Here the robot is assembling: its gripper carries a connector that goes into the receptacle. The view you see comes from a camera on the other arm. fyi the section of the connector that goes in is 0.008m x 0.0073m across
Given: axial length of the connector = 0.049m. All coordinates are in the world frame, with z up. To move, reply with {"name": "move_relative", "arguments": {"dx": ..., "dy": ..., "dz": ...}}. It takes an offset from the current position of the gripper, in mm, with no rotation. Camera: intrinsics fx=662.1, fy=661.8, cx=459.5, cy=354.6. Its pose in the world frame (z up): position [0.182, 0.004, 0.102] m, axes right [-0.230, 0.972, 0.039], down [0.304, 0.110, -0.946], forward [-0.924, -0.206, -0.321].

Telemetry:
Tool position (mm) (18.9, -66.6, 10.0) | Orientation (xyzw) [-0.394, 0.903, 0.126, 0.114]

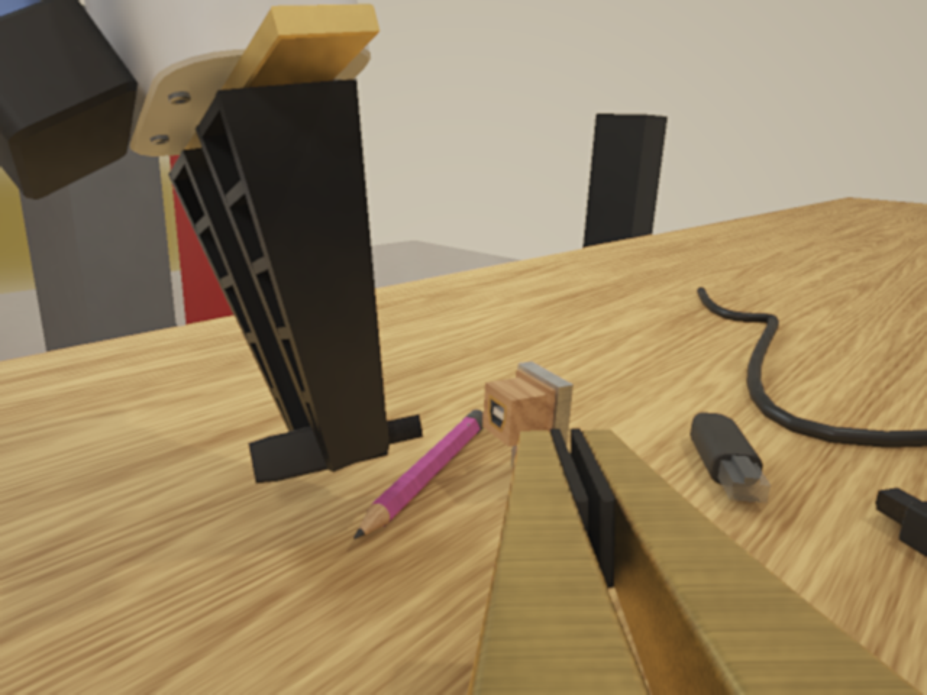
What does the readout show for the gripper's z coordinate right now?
10.0
